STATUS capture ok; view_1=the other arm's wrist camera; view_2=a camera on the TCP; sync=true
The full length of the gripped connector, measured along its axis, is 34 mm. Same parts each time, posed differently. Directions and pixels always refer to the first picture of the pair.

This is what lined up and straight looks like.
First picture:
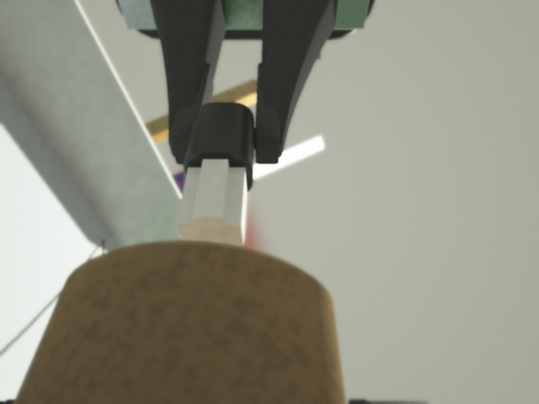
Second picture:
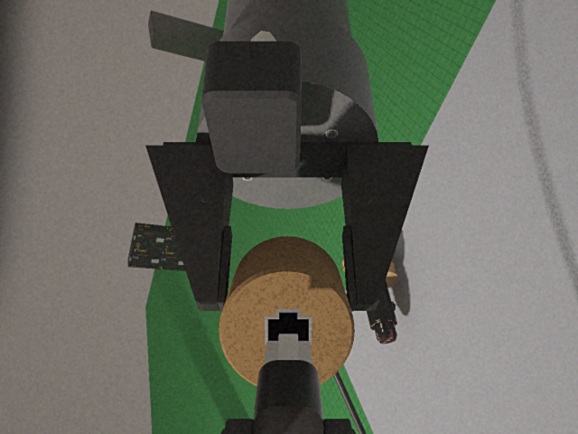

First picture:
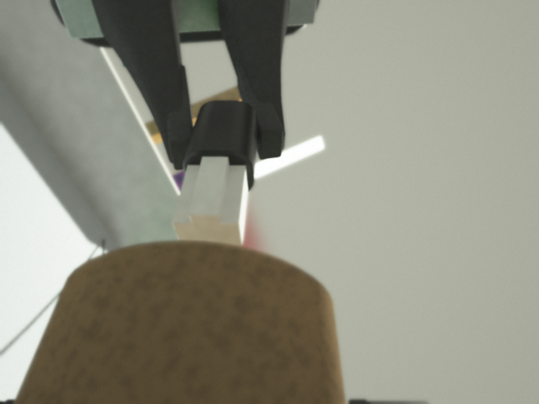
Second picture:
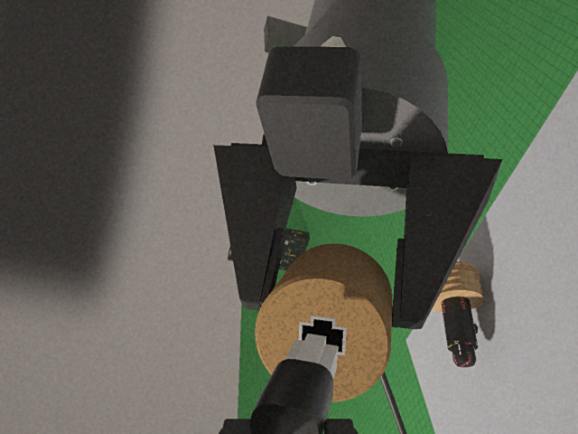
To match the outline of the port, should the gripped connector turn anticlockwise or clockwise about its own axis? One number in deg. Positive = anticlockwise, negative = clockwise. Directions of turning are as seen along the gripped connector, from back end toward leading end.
1
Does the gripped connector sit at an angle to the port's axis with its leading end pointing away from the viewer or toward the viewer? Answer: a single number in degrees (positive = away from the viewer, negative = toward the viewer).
-1
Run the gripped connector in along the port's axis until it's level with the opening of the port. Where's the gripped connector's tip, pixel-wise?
(198, 302)
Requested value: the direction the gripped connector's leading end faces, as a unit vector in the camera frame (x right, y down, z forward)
[-0.03, 0.74, -0.67]
